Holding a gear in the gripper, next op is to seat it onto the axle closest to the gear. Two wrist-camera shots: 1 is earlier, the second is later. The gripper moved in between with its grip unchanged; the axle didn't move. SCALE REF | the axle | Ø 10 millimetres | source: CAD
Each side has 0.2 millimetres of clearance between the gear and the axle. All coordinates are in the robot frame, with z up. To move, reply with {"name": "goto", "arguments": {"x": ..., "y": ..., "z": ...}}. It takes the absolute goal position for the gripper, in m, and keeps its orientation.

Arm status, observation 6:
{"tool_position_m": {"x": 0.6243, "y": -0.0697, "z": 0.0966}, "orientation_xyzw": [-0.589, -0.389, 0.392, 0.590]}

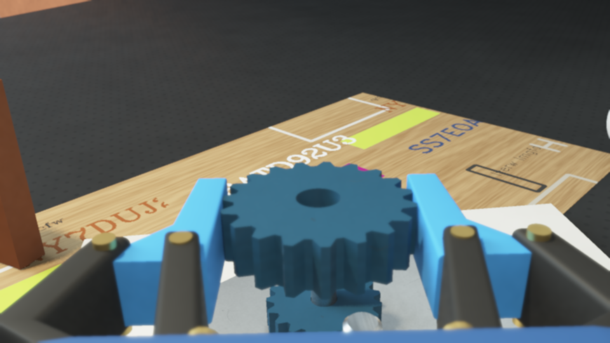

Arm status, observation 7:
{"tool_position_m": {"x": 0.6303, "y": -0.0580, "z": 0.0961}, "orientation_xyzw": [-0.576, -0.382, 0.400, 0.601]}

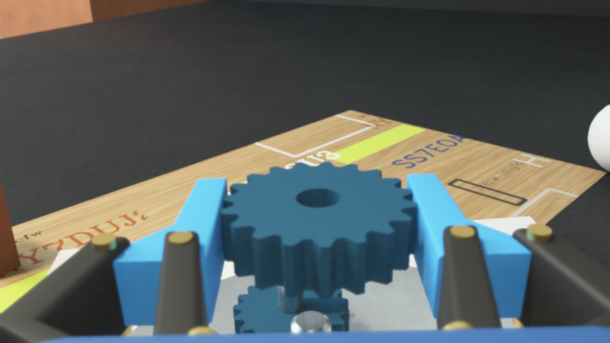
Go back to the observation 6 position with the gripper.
{"name": "goto", "arguments": {"x": 0.6243, "y": -0.0697, "z": 0.0966}}

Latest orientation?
[-0.576, -0.382, 0.400, 0.601]
